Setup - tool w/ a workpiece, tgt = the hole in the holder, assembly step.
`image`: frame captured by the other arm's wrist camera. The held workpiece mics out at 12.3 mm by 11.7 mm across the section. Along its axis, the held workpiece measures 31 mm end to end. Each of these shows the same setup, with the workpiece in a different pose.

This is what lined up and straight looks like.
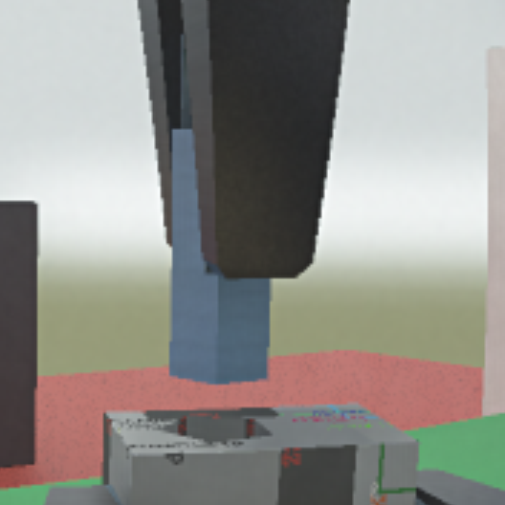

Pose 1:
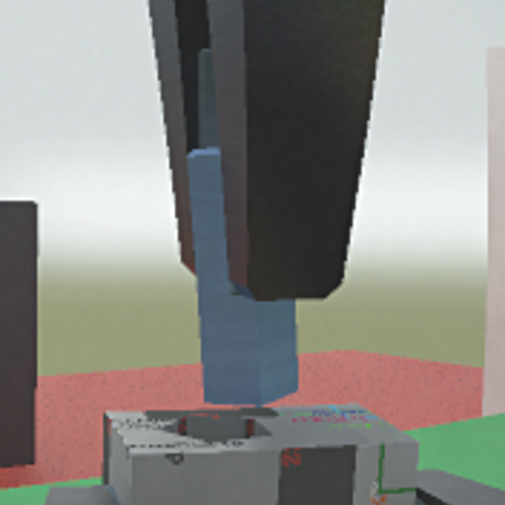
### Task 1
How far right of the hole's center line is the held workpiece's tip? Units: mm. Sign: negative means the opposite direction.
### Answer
4
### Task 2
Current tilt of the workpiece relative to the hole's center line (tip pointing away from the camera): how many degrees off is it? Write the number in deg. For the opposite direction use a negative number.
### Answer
5
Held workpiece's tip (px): (247, 392)
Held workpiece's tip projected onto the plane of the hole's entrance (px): (246, 428)

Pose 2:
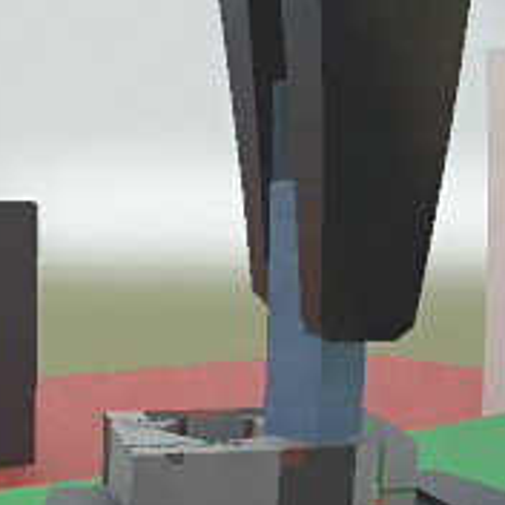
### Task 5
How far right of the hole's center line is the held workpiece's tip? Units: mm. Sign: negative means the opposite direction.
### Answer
12
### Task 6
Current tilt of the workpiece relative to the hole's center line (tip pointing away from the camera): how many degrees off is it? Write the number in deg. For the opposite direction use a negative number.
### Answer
0
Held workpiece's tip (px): (310, 430)
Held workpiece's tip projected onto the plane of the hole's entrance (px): (310, 433)

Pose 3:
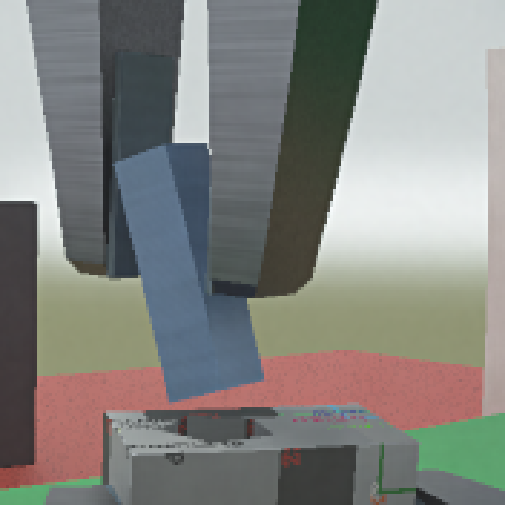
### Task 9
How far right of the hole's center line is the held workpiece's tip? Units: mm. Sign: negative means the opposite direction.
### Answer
0
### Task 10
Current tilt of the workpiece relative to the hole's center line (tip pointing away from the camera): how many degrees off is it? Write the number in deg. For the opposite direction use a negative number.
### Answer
-12
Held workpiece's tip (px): (214, 392)
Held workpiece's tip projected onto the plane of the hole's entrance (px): (213, 431)

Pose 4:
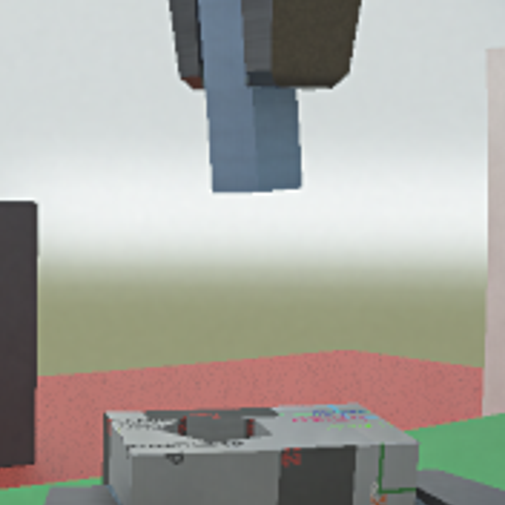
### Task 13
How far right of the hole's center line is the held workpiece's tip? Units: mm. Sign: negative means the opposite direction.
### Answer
4
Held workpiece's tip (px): (257, 190)
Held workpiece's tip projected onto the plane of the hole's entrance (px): (251, 403)

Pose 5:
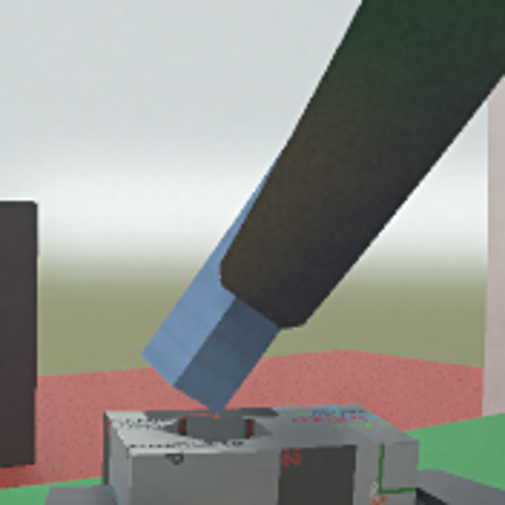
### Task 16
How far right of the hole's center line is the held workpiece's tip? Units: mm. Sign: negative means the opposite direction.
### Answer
-4
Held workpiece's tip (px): (183, 383)
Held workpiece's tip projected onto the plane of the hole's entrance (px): (181, 433)

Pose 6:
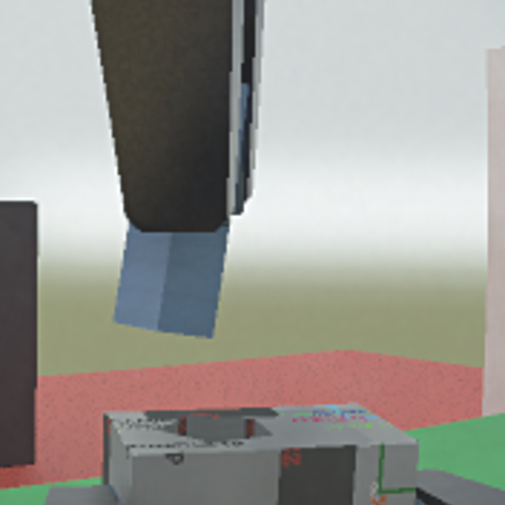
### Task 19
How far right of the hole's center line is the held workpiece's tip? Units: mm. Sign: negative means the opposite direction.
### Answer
-7
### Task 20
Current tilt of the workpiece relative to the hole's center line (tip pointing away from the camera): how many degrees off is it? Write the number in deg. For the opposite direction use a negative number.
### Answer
-7
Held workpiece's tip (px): (164, 330)
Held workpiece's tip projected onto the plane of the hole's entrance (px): (161, 435)

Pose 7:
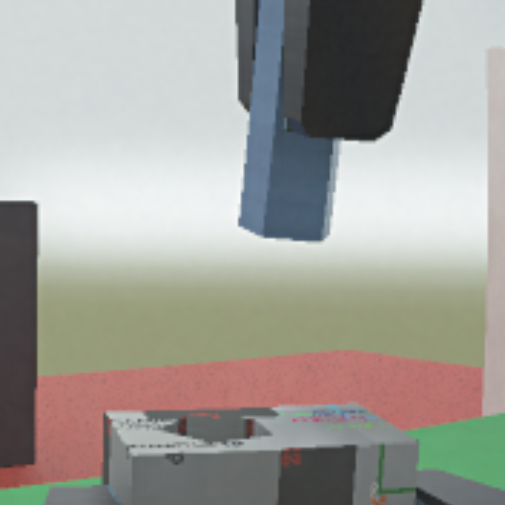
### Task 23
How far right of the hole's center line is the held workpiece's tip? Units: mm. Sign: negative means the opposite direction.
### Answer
8
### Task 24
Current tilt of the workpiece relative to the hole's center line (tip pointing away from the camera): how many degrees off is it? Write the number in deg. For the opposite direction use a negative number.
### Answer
5
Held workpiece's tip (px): (286, 233)
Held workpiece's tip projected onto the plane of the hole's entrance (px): (279, 418)
